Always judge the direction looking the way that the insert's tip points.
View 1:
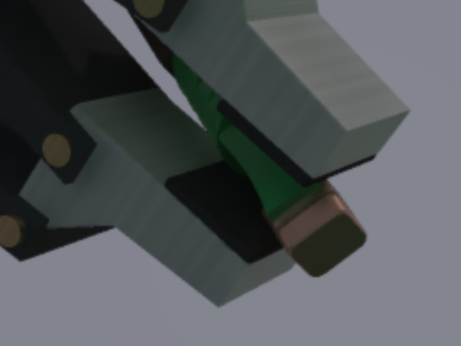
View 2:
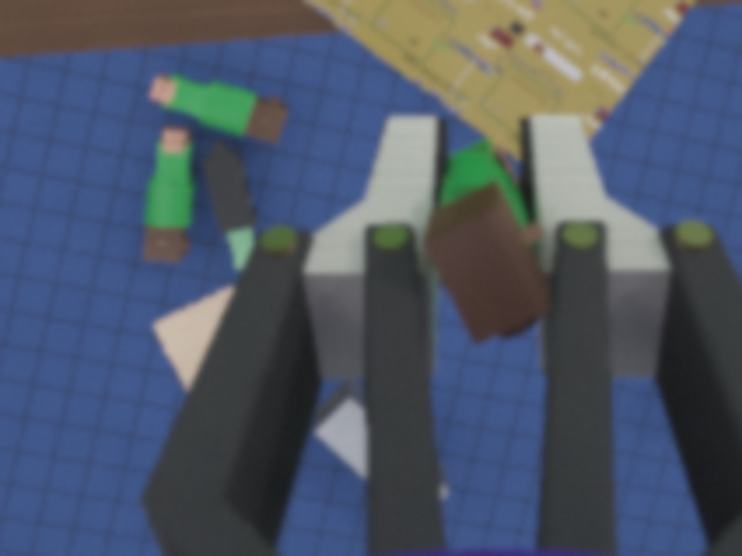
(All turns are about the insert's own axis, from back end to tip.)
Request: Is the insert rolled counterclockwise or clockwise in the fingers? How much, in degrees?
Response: 26 deg counterclockwise
